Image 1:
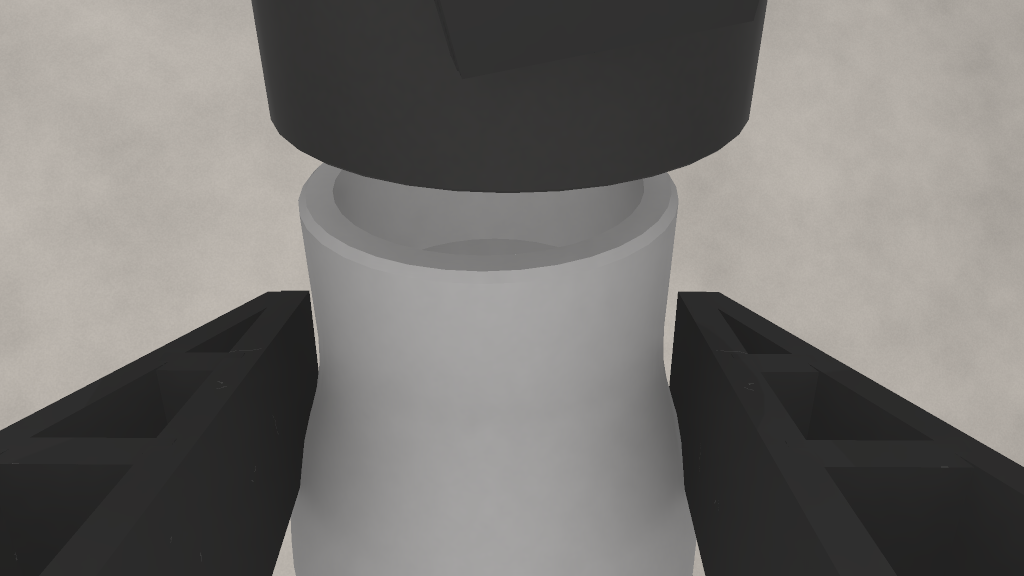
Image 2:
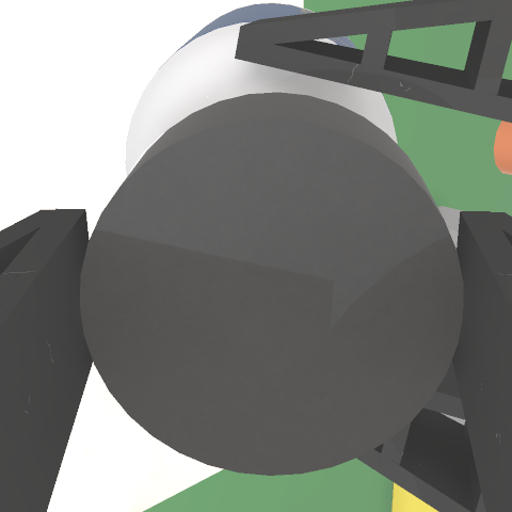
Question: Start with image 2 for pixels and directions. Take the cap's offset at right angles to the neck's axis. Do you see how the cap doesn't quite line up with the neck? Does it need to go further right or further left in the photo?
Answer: It needs to go further left.

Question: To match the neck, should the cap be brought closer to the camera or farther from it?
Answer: Farther

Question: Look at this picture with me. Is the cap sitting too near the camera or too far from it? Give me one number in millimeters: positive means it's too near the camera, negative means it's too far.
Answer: +2 mm

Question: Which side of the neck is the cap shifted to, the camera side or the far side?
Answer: The camera side, 2 mm.
